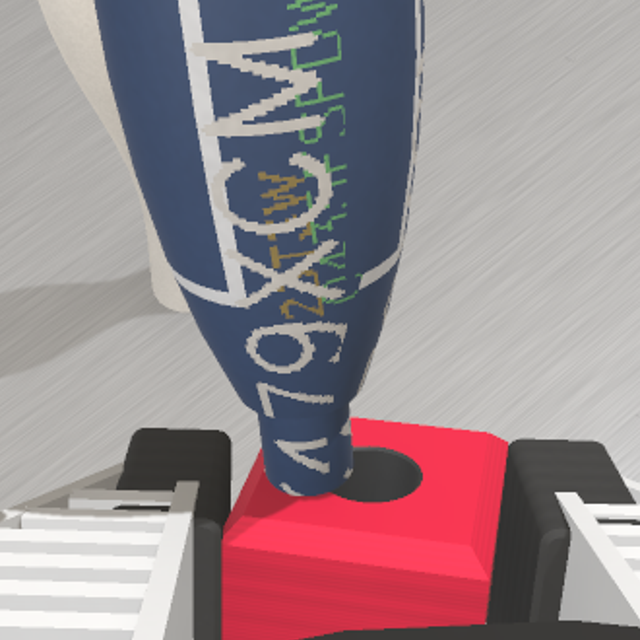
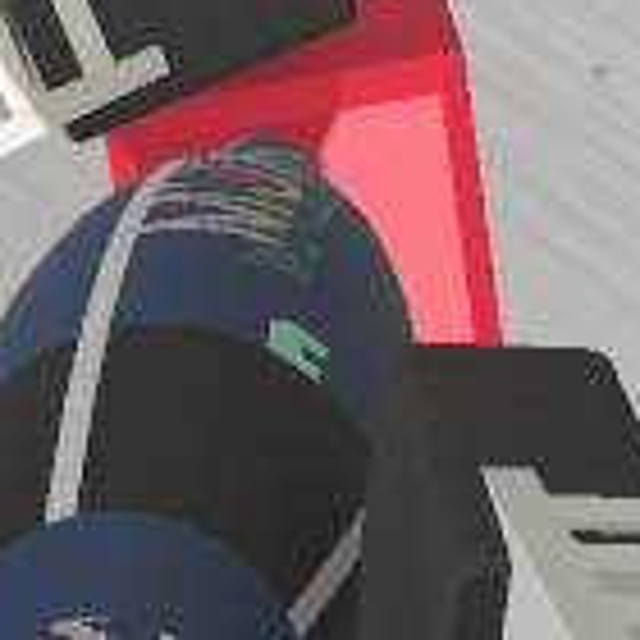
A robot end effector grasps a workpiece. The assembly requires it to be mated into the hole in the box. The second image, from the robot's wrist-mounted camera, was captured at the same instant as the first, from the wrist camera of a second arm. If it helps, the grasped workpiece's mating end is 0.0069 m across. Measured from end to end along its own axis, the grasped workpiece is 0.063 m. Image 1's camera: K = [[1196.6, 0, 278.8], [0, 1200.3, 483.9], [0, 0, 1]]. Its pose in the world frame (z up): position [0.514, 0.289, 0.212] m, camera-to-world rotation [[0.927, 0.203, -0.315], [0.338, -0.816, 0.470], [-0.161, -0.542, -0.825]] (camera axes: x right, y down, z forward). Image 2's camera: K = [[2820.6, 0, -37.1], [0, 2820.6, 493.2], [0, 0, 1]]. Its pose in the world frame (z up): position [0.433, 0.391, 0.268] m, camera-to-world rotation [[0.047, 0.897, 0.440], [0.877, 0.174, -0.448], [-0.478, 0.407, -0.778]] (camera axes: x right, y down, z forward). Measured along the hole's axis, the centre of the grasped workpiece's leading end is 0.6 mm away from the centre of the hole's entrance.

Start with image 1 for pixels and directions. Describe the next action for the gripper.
Tilt the workpiece's tail end 5° right and 6° away from the camera, pivoting on its tip. Move the workpiece 5 mm right and 1 mm away from the camera. Then guide it straight in.
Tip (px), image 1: [309, 469]
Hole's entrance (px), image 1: [369, 473]
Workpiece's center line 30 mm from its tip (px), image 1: [269, 91]
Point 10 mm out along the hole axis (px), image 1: [374, 359]
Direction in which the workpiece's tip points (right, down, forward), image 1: [0.10, 0.78, 0.62]
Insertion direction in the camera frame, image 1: [0.00, 0.84, 0.54]
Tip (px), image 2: [265, 194]
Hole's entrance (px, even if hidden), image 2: [304, 261]
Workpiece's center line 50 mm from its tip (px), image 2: [153, 579]
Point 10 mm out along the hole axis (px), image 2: [315, 332]
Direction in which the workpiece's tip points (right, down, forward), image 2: [0.18, -0.39, 0.90]
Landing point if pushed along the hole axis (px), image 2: [264, 190]
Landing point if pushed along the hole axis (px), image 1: [309, 476]

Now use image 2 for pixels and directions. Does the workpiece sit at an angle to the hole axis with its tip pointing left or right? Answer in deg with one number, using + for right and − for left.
7

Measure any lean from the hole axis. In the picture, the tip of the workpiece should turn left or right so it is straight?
left
